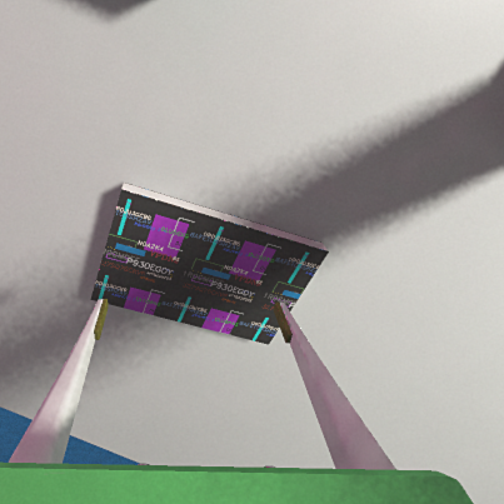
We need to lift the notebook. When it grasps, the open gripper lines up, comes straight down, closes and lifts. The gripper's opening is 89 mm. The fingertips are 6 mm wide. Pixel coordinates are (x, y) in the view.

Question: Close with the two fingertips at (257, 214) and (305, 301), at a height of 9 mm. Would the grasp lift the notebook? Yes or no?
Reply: No
